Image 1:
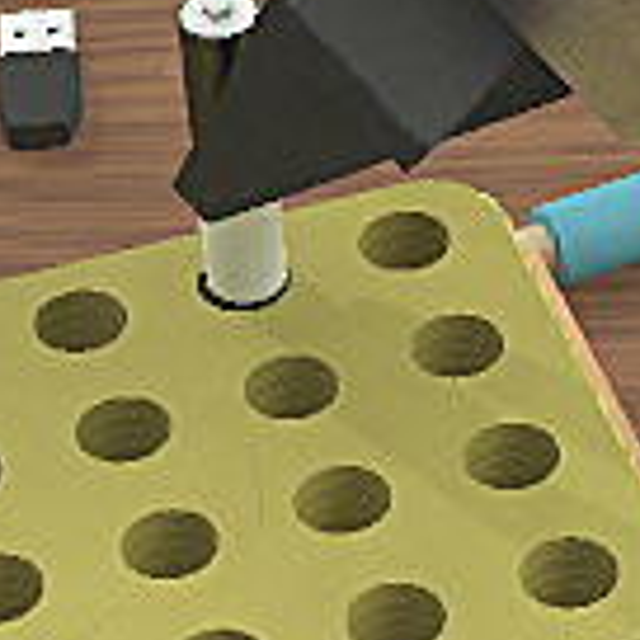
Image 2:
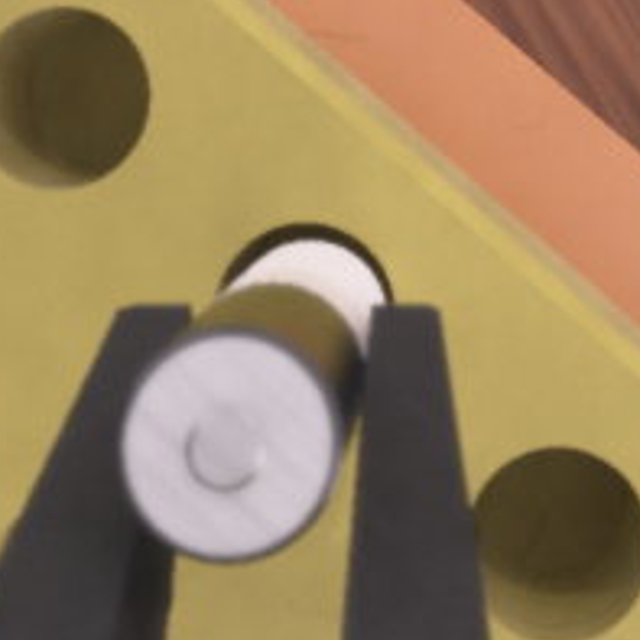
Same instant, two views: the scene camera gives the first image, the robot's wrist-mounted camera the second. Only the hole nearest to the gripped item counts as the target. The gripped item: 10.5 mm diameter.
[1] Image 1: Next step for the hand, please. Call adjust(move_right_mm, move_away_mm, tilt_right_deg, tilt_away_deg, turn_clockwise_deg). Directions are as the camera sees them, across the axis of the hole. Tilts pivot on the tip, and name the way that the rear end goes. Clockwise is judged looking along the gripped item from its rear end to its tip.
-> adjust(-0.4, -0.1, 0, 0, 0)
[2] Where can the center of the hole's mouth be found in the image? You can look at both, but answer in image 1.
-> (243, 280)
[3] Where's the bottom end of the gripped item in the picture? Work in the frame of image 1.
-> (246, 278)
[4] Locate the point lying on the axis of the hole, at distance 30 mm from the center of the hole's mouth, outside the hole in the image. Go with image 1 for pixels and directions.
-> (224, 102)
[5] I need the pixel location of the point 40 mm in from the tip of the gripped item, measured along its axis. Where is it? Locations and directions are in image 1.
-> (220, 38)
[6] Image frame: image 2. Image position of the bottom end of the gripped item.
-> (309, 321)
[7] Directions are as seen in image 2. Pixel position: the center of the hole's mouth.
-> (304, 317)
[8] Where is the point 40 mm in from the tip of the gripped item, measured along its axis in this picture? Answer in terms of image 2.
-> (238, 429)
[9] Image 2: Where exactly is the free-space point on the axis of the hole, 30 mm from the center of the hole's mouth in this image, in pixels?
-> (255, 389)
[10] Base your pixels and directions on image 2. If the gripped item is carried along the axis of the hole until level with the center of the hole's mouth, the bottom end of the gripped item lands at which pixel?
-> (309, 321)
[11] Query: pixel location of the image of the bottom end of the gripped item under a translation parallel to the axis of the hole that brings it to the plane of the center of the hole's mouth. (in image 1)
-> (246, 279)
